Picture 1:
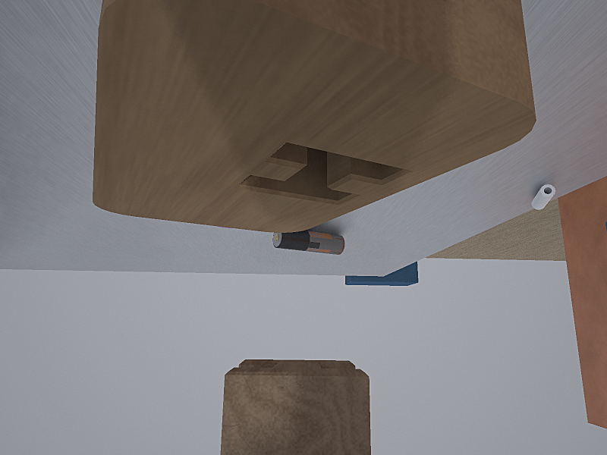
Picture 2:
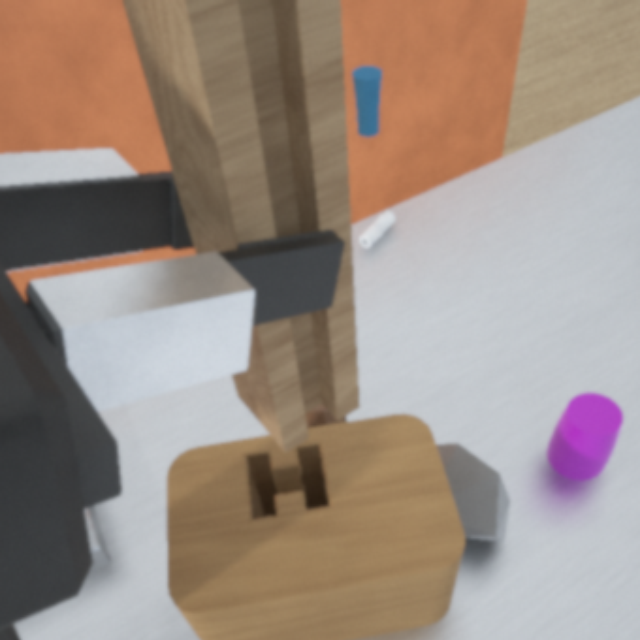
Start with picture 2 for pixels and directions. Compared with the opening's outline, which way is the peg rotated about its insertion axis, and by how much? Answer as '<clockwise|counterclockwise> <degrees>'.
counterclockwise 26
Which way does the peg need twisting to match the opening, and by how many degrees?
Clockwise, 26°
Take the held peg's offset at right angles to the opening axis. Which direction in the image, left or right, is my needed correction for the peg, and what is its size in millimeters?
Left, 8.5 mm
